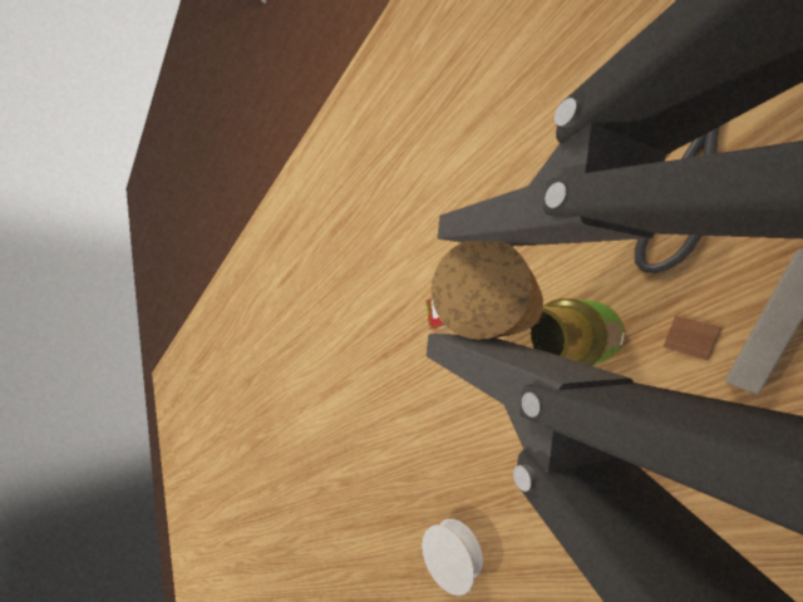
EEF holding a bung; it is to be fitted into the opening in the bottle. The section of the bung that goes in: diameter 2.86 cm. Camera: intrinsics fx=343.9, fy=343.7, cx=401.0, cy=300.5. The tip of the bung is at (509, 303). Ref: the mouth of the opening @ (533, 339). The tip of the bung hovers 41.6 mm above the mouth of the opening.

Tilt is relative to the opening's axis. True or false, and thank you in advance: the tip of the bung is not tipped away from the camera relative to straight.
False
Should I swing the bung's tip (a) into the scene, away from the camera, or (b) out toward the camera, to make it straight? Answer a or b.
b
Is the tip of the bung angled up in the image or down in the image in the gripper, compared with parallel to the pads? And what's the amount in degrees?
down, 7.3°
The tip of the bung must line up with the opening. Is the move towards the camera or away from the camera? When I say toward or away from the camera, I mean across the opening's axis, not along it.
away
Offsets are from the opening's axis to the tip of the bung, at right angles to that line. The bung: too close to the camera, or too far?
Too close
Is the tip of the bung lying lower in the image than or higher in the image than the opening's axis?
higher
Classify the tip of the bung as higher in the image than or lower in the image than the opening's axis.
higher
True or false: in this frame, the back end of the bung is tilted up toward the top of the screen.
True
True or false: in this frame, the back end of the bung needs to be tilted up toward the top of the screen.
False
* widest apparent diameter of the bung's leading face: 64 px
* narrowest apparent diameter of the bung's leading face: 62 px
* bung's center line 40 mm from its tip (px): (482, 289)
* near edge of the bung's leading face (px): (543, 301)
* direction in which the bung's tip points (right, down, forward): [0.49, 0.11, 0.87]
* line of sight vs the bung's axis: 13.1°
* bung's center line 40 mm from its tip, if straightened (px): (456, 299)
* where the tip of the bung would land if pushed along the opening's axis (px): (546, 305)
